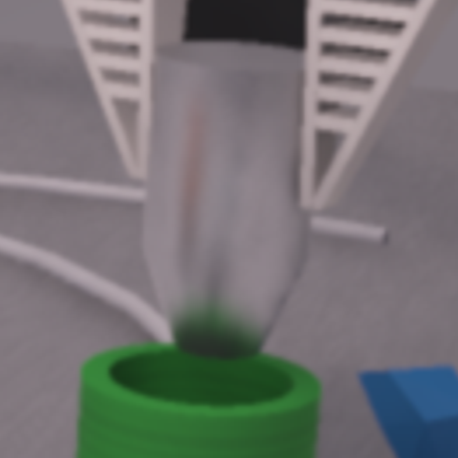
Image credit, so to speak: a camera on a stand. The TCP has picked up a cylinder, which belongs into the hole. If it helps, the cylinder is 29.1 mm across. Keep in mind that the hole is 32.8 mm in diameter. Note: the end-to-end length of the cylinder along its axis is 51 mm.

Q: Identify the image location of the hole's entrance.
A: (201, 377)
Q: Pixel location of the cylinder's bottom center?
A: (217, 346)
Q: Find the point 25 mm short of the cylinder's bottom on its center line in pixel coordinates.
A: (228, 208)
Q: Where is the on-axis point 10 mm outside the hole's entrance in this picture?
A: (205, 322)
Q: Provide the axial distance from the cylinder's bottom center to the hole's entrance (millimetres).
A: 4.6 mm
